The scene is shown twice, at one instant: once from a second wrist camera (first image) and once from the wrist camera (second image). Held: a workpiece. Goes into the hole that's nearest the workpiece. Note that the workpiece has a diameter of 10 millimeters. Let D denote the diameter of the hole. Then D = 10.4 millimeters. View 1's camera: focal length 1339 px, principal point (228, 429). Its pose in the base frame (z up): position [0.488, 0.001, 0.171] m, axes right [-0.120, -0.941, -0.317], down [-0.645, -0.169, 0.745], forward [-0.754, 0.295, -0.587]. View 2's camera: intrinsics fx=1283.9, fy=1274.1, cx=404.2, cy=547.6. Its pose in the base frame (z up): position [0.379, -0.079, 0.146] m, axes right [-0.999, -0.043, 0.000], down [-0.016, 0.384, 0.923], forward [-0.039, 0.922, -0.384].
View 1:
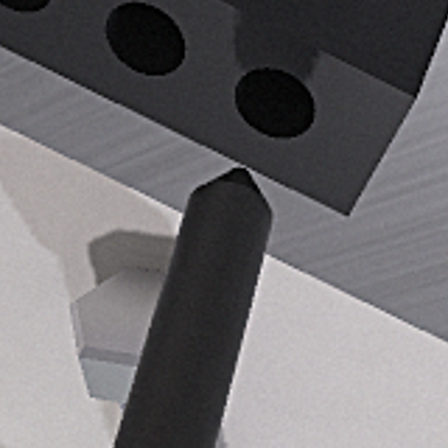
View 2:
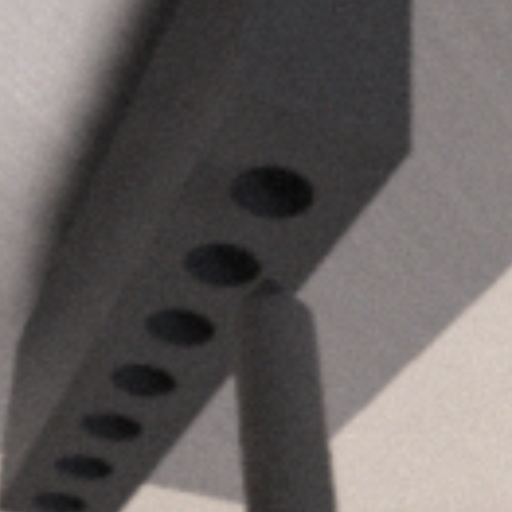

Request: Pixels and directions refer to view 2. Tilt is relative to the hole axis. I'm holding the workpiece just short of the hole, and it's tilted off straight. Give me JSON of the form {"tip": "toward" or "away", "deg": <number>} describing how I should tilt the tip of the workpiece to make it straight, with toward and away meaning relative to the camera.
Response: {"tip": "toward", "deg": 6}

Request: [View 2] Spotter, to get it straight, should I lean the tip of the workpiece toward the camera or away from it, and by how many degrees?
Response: Toward the camera, 6°

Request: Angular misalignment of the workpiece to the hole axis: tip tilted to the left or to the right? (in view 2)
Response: left

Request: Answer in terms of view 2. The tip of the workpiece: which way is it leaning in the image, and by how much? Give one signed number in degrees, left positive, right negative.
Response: 7°

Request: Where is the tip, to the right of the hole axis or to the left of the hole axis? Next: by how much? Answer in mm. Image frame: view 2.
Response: 0.0 mm

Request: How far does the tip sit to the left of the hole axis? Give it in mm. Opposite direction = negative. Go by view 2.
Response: 0.0

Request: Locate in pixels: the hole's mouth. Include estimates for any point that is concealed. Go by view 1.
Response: (274, 104)

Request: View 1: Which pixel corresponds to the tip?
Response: (241, 173)

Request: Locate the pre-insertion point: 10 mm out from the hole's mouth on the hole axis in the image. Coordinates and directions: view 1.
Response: (249, 155)

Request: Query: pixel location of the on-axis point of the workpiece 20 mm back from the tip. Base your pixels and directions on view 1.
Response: (203, 308)

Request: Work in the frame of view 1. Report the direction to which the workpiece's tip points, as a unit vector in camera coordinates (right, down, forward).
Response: [0.21, -0.83, 0.51]

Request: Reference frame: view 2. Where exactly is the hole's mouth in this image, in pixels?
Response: (273, 192)

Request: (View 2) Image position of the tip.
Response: (268, 283)

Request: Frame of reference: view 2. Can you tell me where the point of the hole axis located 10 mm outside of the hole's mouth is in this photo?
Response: (269, 260)

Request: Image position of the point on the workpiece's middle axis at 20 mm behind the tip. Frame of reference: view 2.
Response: (282, 421)

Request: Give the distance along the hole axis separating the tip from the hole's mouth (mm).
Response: 13.3 mm

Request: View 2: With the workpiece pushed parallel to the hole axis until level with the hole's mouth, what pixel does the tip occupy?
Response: (273, 192)

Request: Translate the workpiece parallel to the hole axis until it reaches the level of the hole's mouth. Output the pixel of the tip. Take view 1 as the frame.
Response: (275, 104)
